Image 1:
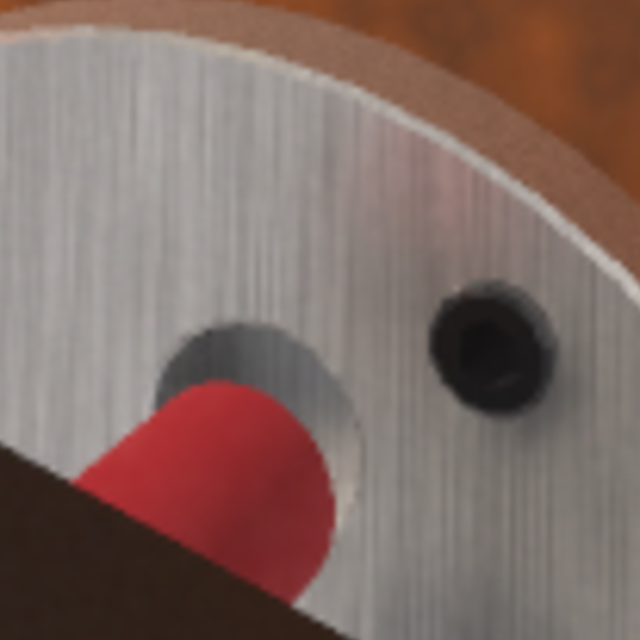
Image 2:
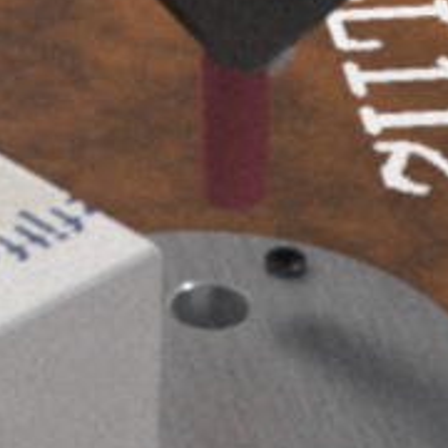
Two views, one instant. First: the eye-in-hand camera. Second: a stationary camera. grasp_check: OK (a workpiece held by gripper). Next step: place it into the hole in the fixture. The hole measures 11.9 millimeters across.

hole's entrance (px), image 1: (251, 441)
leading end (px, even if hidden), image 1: (237, 491)
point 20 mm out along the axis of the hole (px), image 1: (130, 584)
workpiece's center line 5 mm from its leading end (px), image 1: (205, 523)
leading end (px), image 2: (234, 194)
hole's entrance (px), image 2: (210, 304)
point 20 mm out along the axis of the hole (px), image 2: (213, 189)
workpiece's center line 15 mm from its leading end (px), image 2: (234, 104)
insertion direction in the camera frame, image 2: [-0.01, 0.87, 0.49]
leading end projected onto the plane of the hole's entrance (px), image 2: (231, 287)
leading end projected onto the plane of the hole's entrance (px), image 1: (325, 384)
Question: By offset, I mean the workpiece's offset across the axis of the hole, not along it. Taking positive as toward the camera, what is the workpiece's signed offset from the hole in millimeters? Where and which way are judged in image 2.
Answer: -5 mm
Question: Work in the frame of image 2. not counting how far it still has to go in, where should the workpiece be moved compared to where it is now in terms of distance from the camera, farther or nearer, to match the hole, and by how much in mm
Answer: nearer, 5 mm
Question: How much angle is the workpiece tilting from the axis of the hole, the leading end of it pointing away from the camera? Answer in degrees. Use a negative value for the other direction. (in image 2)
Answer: -3
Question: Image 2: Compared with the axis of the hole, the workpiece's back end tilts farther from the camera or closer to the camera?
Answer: farther
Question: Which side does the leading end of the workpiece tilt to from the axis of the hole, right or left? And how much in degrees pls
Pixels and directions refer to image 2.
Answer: right, 1°
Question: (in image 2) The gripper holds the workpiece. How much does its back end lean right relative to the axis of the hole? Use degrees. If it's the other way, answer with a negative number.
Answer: -1
